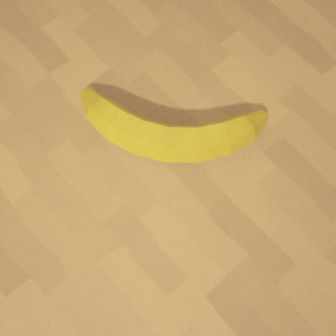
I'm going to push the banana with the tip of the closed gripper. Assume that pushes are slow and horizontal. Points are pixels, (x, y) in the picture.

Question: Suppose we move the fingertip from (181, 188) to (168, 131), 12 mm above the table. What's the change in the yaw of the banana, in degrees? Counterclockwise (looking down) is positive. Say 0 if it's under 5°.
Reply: 0
